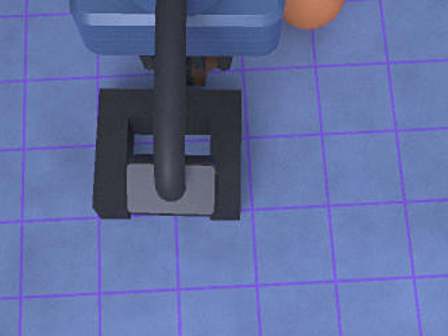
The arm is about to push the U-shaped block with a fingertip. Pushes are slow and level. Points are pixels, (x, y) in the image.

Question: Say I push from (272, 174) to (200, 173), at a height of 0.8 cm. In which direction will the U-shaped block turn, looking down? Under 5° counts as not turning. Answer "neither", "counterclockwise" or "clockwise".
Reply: clockwise
